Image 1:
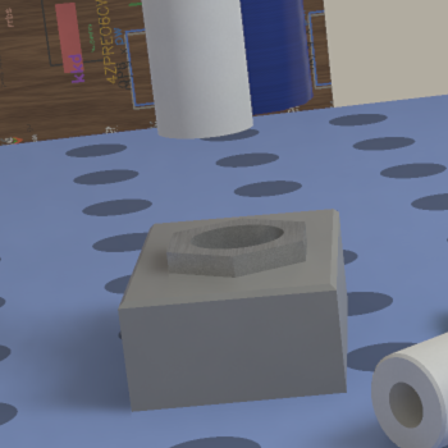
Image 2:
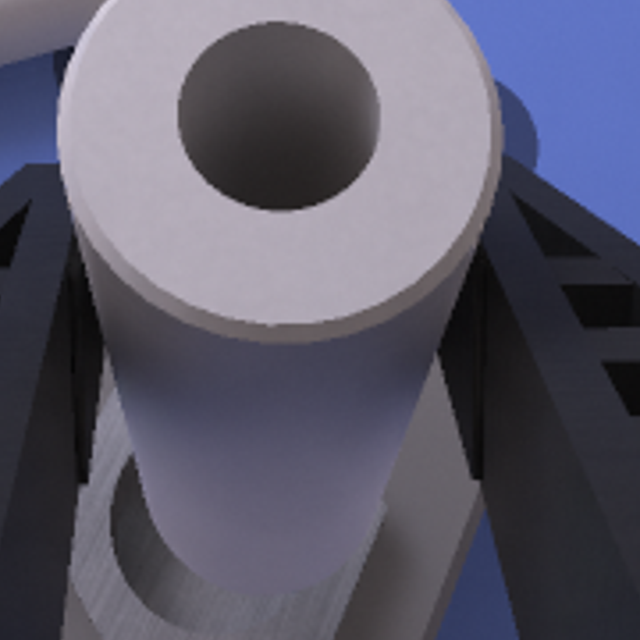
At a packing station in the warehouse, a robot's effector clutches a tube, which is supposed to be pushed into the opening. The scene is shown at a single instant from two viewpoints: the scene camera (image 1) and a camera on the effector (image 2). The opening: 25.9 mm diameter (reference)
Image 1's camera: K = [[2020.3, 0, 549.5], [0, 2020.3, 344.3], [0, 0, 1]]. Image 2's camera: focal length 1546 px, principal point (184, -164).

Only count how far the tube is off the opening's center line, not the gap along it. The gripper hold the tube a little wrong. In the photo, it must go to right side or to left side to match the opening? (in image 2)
Left side
